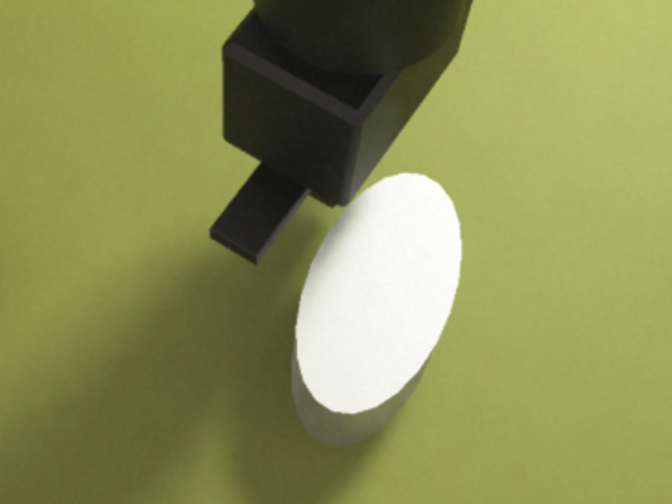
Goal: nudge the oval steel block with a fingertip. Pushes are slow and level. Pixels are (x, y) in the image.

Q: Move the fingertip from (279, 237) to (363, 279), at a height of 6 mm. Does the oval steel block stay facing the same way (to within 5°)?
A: No.
